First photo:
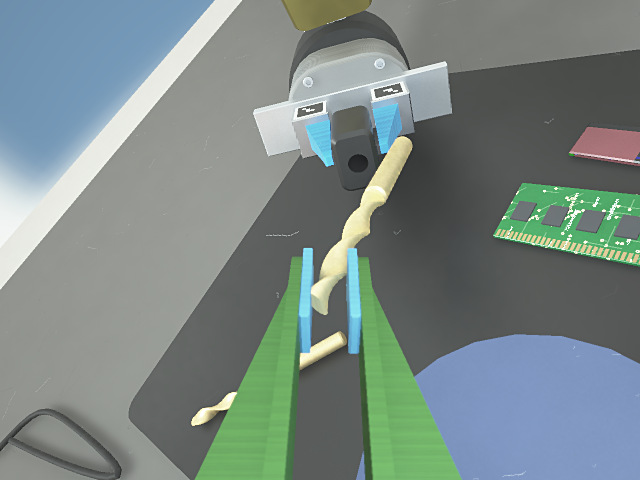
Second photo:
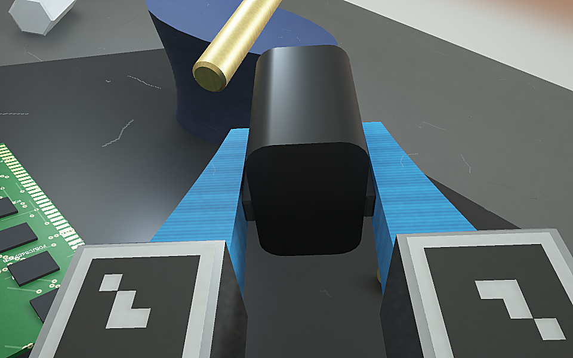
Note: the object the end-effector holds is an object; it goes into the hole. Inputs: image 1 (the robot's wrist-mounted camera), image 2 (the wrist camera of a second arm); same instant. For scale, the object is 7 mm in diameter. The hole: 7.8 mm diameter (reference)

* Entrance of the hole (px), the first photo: (358, 163)
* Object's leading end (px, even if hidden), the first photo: (403, 145)
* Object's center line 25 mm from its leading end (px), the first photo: (387, 174)
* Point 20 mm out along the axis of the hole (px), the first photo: (360, 189)
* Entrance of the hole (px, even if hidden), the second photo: (302, 103)
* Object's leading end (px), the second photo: (207, 79)
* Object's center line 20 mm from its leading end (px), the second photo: (246, 24)
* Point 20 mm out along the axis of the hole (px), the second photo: (300, 51)
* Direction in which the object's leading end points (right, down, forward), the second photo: [-0.31, 0.75, -0.59]
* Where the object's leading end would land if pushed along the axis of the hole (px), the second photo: (205, 87)
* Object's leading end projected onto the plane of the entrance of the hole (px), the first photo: (402, 141)
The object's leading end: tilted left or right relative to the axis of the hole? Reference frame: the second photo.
Left
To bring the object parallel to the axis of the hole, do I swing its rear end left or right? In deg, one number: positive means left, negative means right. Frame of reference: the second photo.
17
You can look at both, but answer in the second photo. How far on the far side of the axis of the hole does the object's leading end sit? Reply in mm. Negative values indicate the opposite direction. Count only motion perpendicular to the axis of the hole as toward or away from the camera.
-0.9
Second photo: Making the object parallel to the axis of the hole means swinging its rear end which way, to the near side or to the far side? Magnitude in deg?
9 degrees to the far side
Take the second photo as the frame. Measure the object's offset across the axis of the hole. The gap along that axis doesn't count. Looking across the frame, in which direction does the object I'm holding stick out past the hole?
To the left.
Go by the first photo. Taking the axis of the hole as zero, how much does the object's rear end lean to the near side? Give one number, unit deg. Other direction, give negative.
5
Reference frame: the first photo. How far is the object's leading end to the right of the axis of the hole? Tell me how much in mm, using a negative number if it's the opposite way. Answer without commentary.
17.7
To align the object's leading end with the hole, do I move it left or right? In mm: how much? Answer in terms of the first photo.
17.7 mm left
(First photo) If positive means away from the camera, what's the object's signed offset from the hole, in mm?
-4.9 mm
